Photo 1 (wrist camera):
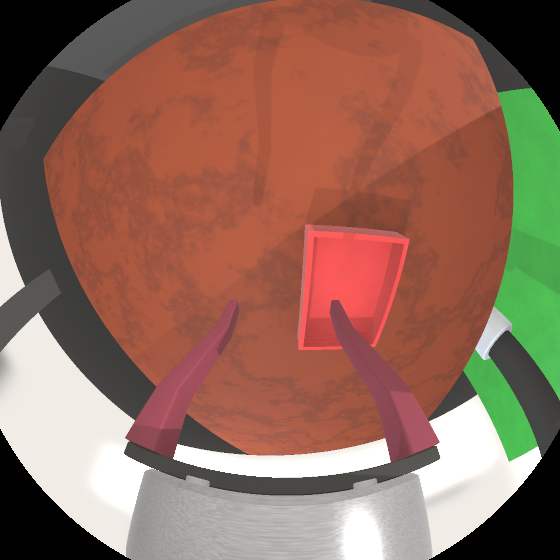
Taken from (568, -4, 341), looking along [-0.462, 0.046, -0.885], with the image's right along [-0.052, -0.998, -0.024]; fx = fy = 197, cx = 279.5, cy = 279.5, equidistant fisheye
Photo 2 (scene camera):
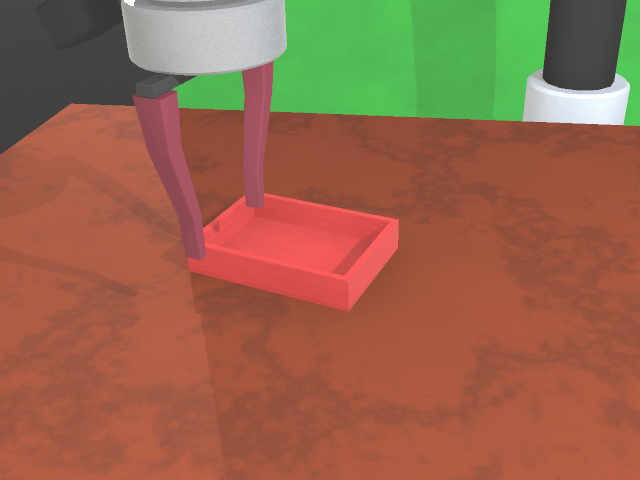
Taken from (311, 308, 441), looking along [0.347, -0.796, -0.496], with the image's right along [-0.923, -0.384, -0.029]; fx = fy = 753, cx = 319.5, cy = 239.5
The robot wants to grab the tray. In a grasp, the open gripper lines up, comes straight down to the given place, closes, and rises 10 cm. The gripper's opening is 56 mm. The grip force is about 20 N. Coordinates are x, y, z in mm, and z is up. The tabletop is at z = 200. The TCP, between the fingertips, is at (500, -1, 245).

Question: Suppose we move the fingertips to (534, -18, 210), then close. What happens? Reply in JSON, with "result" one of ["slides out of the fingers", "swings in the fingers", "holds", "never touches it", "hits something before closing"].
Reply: {"result": "hits something before closing"}

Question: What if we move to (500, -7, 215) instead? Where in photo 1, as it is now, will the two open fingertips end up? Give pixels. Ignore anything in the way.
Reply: (255, 282) and (331, 283)

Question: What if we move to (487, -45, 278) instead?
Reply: (316, 362) and (409, 352)
